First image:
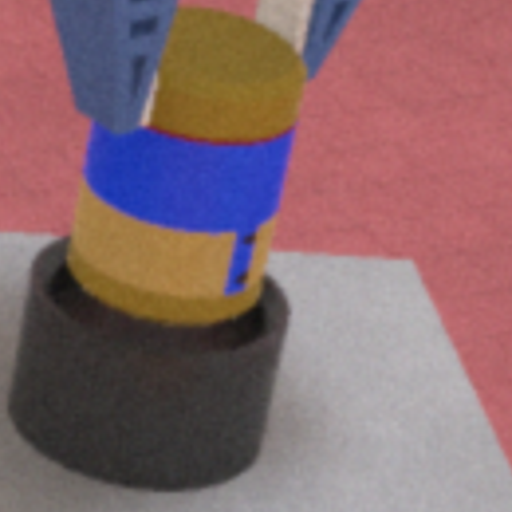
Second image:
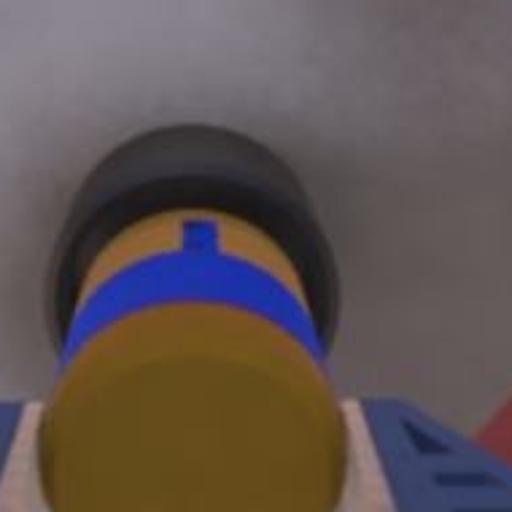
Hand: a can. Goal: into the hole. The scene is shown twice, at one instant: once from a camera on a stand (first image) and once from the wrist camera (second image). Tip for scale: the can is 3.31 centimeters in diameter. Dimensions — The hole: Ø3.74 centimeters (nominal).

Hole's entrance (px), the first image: (160, 290)
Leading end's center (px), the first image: (162, 282)
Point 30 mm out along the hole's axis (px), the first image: (192, 130)
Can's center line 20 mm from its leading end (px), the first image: (183, 176)
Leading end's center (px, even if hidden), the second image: (192, 312)
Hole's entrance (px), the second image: (192, 307)
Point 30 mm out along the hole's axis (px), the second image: (192, 406)
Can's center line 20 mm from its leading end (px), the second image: (192, 374)
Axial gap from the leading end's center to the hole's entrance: 1.6 mm
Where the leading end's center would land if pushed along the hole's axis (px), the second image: (192, 307)
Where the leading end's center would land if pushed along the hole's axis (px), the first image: (160, 290)
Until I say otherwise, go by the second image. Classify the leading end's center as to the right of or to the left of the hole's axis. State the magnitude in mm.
0.0 mm
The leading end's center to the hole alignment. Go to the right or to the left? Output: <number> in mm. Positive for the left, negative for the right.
0.0
